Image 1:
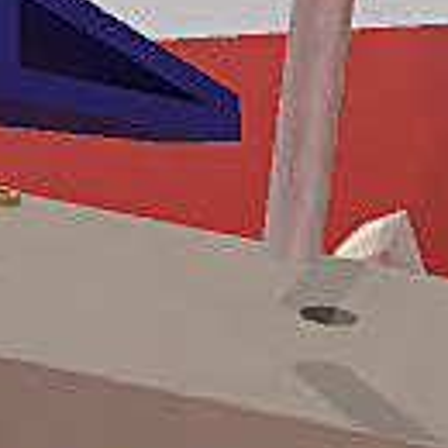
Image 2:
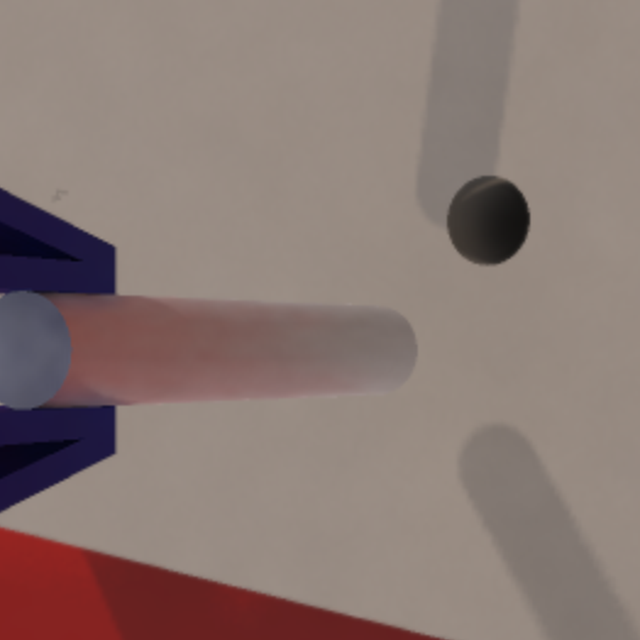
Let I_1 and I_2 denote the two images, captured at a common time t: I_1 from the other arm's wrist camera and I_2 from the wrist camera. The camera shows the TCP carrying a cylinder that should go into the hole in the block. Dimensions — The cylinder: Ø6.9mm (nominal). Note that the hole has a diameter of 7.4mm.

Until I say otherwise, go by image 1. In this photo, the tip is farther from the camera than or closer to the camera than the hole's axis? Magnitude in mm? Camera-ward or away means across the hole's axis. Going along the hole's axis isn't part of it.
Closer, 10 mm
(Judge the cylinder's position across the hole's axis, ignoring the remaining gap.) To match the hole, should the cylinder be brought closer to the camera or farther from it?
Farther
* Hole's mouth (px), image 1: (329, 315)
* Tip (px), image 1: (290, 255)
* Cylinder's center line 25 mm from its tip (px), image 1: (317, 47)
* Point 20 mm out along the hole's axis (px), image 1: (349, 161)
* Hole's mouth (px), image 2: (488, 220)
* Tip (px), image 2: (377, 350)
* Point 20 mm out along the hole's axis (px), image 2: (380, 205)
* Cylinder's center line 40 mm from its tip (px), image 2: (90, 350)
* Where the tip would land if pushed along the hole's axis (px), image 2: (432, 350)
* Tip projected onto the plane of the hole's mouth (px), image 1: (280, 337)
